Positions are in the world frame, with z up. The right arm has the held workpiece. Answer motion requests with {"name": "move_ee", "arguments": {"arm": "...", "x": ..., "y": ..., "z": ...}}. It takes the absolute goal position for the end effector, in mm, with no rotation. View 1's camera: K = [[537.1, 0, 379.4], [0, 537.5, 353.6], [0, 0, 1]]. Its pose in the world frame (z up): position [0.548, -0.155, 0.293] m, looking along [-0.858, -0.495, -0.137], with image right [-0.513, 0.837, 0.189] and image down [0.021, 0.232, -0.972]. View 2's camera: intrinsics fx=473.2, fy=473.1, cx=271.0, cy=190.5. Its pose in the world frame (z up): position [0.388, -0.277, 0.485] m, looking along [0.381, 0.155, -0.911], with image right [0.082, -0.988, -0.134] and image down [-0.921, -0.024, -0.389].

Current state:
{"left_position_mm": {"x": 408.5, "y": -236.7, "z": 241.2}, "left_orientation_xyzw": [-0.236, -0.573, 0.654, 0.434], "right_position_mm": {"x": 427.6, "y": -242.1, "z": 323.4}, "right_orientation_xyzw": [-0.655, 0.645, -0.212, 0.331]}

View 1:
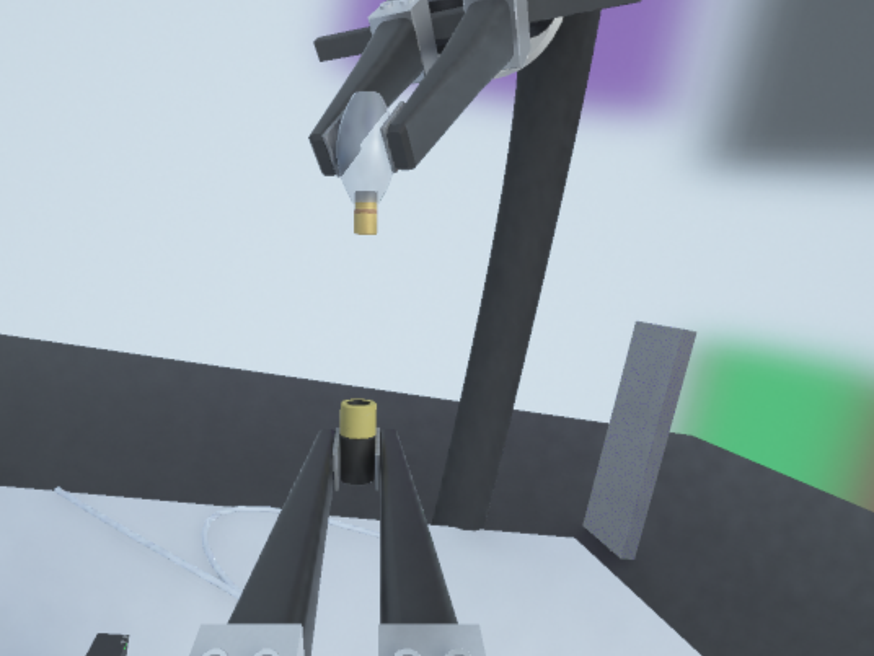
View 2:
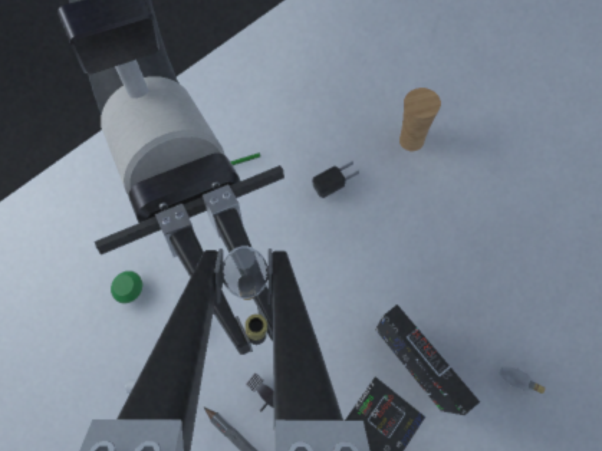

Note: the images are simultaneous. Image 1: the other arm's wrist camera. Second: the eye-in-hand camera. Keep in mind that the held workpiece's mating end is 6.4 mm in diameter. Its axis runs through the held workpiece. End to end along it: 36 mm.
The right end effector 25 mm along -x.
{"name": "move_ee", "arguments": {"arm": "right", "x": 402.6, "y": -242.1, "z": 323.4}}
